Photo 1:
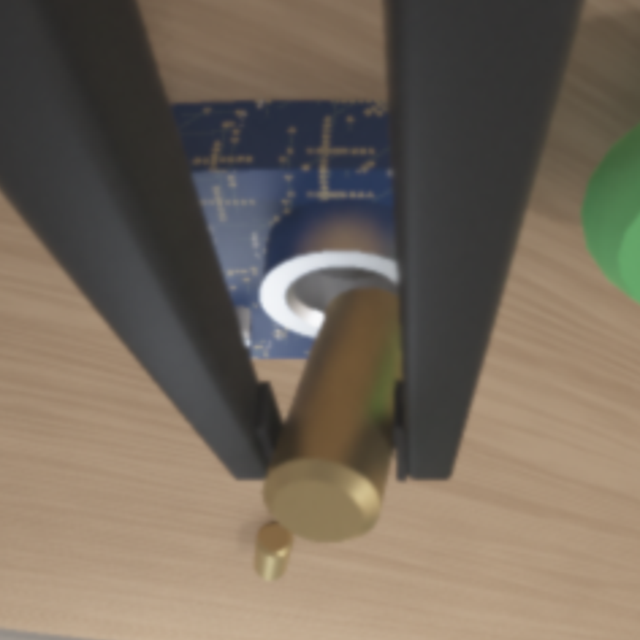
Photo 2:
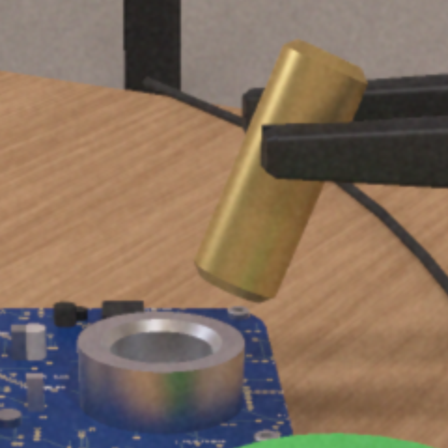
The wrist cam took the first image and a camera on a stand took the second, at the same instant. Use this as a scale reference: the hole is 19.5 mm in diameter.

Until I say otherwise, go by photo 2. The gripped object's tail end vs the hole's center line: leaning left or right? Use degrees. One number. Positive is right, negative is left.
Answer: 22

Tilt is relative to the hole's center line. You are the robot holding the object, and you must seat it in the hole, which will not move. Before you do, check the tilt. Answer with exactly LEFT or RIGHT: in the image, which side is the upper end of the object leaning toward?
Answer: RIGHT

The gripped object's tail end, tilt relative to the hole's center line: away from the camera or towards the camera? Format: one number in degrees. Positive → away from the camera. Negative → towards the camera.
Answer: 10

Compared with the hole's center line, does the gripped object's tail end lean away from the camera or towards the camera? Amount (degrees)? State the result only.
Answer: 10° away

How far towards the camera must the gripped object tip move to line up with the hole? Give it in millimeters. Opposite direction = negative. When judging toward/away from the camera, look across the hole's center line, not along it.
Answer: -4.7

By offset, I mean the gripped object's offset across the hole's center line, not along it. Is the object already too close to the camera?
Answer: Yes

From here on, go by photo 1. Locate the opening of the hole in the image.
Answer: (344, 299)

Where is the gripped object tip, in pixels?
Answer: (372, 320)

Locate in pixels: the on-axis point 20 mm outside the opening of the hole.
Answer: (339, 391)

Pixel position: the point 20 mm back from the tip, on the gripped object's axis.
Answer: (351, 393)

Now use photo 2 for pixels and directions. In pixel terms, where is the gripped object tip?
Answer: (230, 288)

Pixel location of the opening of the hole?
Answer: (161, 340)

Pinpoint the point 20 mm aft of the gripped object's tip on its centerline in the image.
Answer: (273, 187)

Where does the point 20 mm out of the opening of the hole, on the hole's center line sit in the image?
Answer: (160, 238)

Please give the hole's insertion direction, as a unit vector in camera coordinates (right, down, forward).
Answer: [-0.04, 0.86, 0.50]

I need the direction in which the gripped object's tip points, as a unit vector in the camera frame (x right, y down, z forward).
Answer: [-0.41, 0.87, 0.29]

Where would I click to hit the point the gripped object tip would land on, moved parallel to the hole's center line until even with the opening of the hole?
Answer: (229, 350)

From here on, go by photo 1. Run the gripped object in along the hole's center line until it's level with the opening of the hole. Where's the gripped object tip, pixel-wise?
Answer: (374, 262)

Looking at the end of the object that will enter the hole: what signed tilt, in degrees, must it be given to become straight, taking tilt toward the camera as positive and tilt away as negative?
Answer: 23°

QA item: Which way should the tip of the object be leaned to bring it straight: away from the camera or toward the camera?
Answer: The tip should be leaned 23° toward the camera.

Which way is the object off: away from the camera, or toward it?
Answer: toward

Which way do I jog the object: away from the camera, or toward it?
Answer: away
